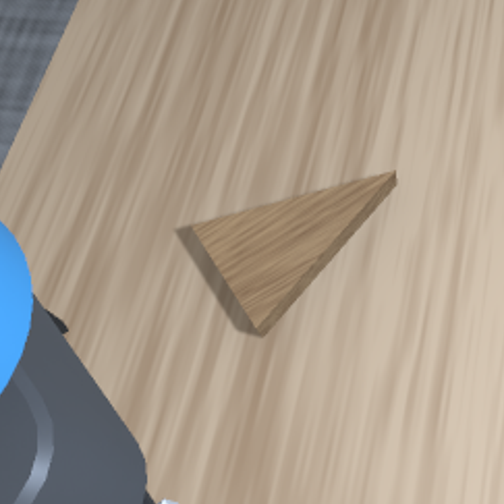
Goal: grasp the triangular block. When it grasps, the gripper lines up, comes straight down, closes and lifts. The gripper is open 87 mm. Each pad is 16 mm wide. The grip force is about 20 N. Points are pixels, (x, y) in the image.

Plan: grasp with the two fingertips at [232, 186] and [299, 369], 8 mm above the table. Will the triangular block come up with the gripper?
Yes.
